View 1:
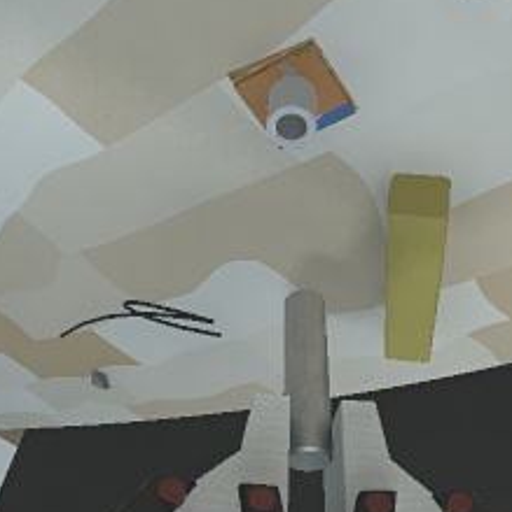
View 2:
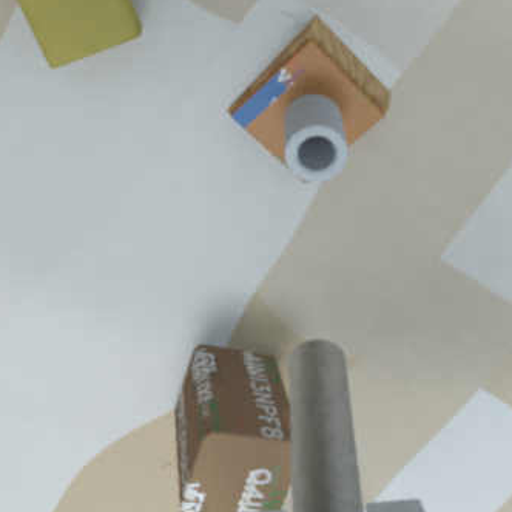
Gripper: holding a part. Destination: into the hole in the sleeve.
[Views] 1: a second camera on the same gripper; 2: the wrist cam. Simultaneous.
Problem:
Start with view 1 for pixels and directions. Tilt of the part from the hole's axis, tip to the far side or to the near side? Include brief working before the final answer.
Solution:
If it were straight, the part would be seen about 49° from end-on
It's seen about 47° from end-on
Its back end leans 49 - 47 = 2° to the near side, so its tip points to the far side
=> far side
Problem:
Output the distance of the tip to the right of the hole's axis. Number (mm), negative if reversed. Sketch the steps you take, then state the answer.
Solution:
Tip at (304, 301), hole at (291, 128)
Gap along the axis ≈ 78.7 mm
Pushed straight in, it lands at (304, 129)
Its miss has a component of 12.4 px right
Scale that way ≈ 2.88 px/mm
Offset = 12.4 / 2.88 = 4.3 mm
=> 4.3
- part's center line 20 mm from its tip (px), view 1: (306, 364)
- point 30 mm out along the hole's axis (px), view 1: (290, 180)
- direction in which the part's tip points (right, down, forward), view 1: [-0.04, -0.59, 0.81]
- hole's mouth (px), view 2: (316, 154)
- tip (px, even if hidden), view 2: (316, 357)
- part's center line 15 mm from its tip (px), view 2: (321, 427)
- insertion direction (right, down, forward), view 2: [-0.04, -0.48, 0.88]
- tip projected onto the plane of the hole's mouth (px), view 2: (301, 156)
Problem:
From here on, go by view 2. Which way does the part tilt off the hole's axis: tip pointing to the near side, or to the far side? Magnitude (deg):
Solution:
near side, 2°
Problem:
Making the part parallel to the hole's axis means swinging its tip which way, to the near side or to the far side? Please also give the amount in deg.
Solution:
far side, 2°
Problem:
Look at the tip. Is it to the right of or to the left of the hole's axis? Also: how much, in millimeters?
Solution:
left, 4.3 mm
